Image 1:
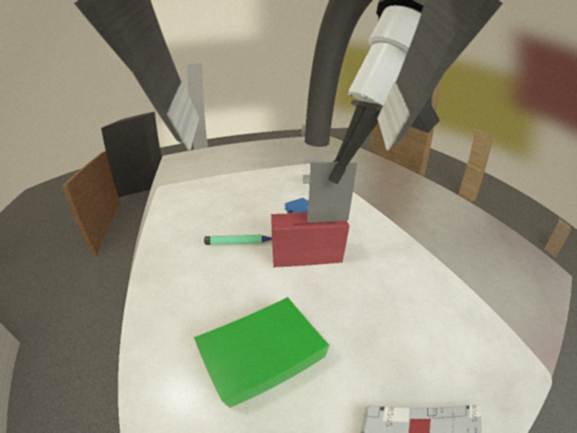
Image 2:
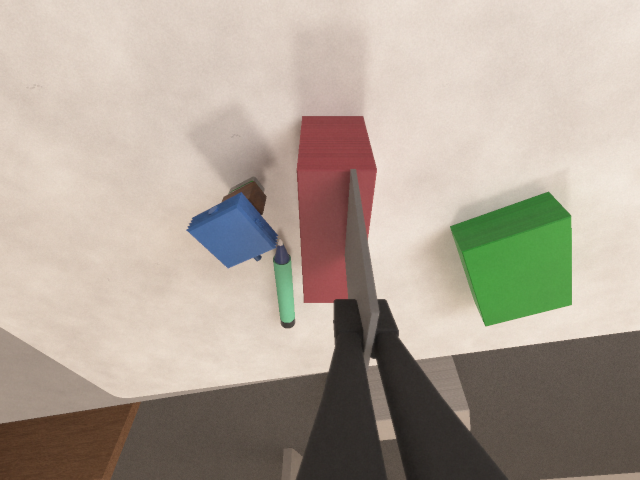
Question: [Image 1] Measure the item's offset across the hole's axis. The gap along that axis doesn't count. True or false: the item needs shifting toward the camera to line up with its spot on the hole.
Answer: True
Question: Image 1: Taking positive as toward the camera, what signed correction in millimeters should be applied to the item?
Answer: +7 mm
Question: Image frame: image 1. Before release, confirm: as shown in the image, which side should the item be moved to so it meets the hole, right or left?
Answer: Left
